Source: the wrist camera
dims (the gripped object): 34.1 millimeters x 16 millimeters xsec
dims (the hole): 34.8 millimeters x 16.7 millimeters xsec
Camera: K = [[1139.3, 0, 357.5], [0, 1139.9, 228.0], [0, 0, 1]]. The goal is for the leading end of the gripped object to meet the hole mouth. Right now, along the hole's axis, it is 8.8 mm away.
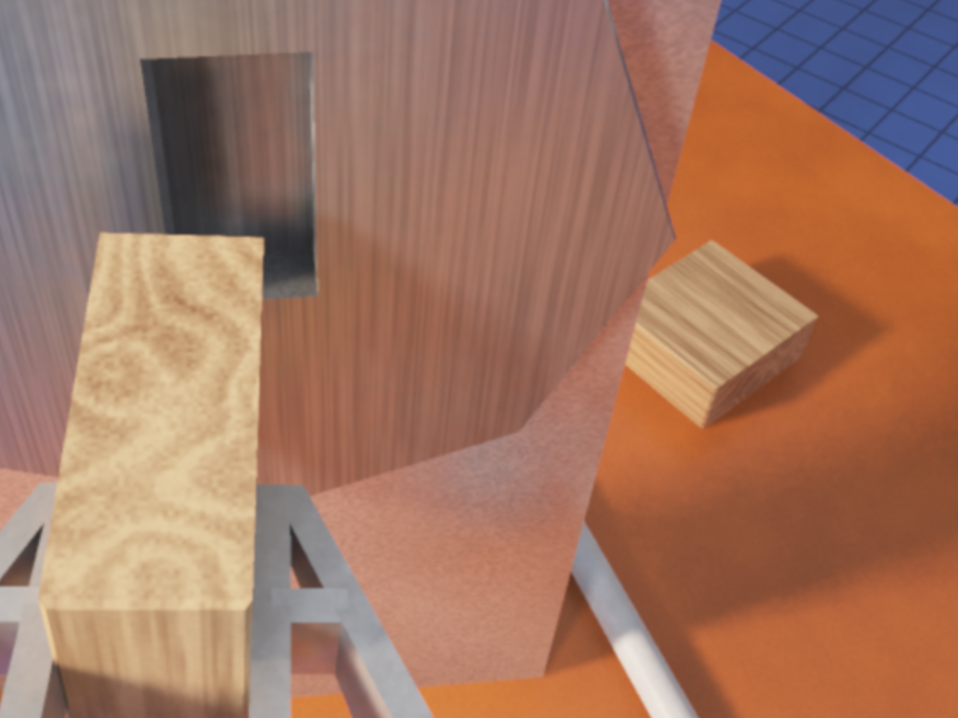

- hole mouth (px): (237,189)
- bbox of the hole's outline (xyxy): [139, 51, 317, 304]
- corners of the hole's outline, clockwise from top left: (139,59), (312,51), (317,296), (175,304)
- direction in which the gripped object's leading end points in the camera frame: [-0.04, -0.72, 0.70]
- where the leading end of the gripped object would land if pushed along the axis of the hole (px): (188,281)
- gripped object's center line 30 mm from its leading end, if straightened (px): (180,588)
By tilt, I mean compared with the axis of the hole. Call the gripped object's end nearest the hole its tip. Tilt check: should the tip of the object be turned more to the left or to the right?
left
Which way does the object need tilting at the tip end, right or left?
Left
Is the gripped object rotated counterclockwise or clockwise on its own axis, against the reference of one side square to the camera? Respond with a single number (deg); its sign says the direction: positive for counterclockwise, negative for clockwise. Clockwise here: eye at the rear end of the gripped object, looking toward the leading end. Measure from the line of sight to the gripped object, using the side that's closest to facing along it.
5
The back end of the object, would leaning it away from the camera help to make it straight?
No
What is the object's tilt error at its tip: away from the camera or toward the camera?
The tip is off by 3° toward the camera.
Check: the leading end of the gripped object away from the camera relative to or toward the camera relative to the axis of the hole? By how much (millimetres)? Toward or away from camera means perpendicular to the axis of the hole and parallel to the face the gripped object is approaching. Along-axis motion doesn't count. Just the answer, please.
away, 14 mm
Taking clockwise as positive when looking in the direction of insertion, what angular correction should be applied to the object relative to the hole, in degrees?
-4°
